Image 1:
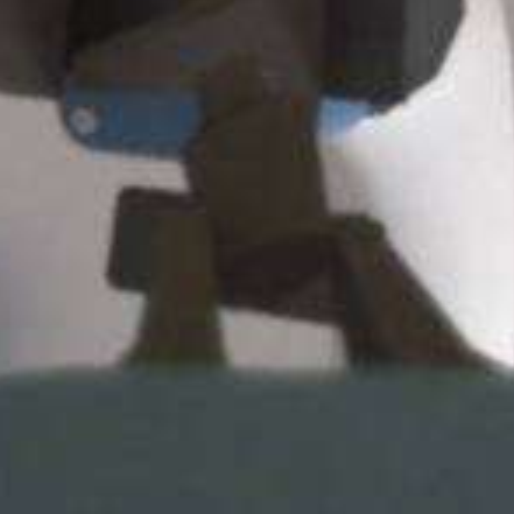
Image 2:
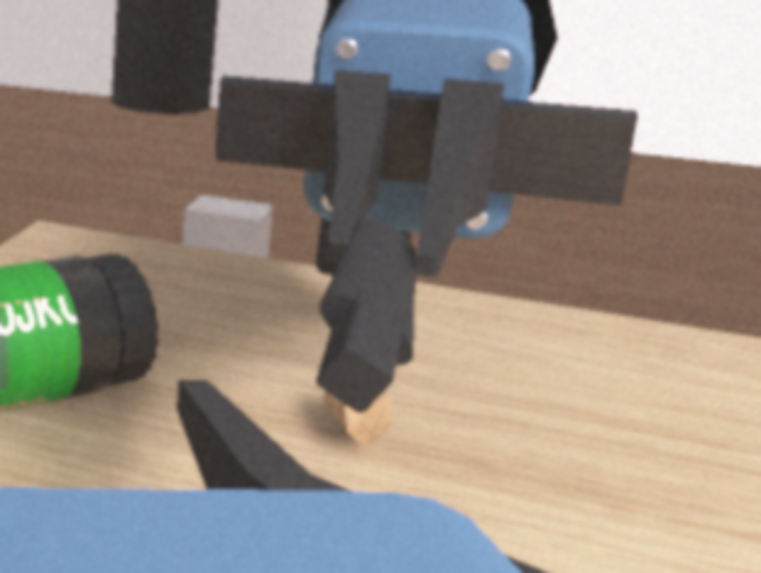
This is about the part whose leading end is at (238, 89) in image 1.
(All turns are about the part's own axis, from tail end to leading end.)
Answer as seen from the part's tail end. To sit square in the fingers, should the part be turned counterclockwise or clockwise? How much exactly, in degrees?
clockwise, 30 degrees
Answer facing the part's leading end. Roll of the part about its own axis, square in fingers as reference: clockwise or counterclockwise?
clockwise
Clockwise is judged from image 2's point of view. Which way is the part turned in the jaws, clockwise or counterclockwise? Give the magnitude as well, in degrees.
clockwise, 30 degrees
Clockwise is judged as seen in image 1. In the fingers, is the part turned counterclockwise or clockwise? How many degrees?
counterclockwise, 30 degrees
